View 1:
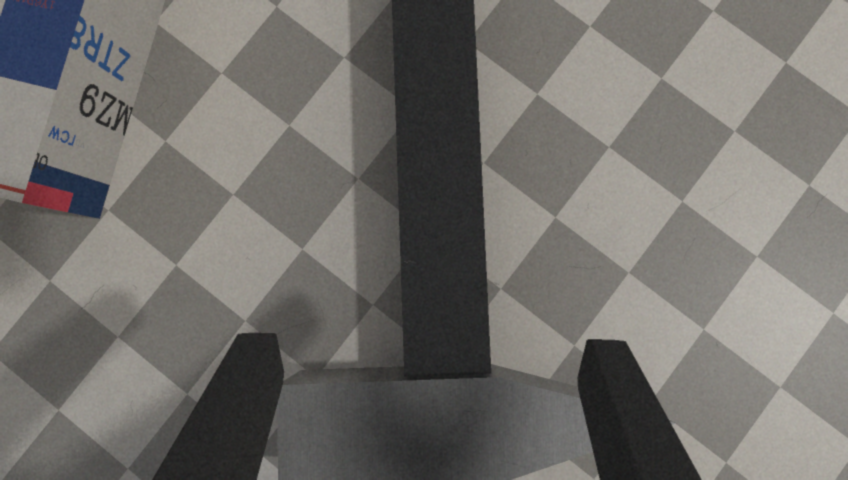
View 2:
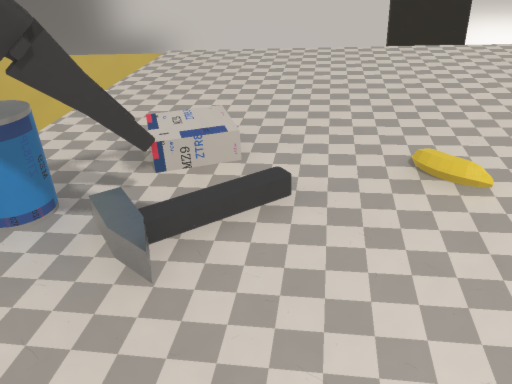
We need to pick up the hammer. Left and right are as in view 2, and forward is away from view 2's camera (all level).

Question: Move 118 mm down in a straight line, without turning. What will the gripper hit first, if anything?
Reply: The hammer
